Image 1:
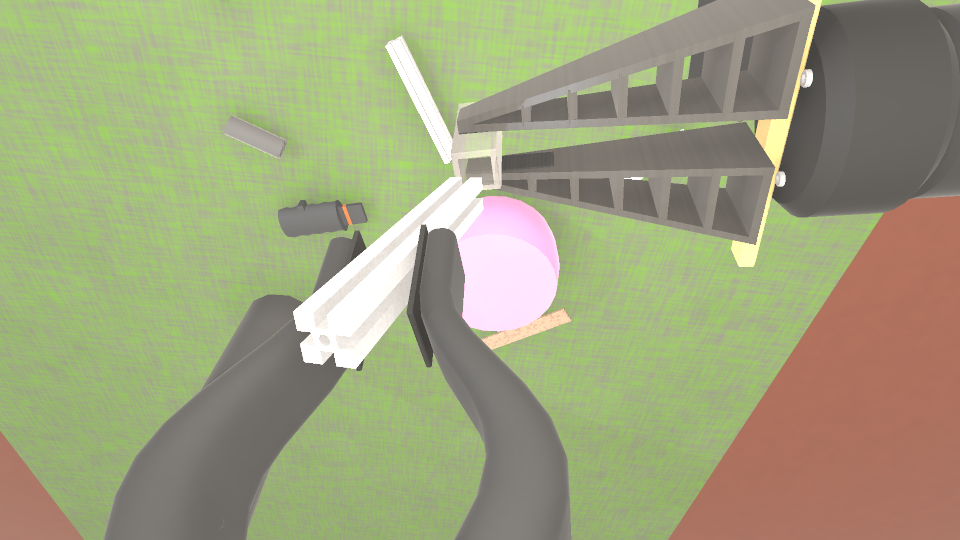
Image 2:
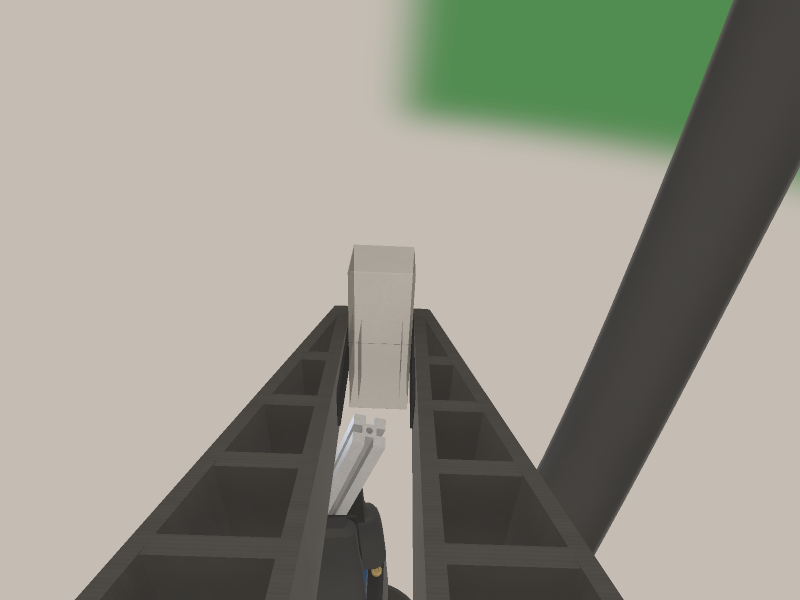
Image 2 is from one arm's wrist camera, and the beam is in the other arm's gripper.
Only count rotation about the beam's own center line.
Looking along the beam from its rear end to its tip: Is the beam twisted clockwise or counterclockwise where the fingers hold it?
Clockwise

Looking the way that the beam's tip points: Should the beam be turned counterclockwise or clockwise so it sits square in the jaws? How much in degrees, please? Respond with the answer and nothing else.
Counterclockwise, 4°
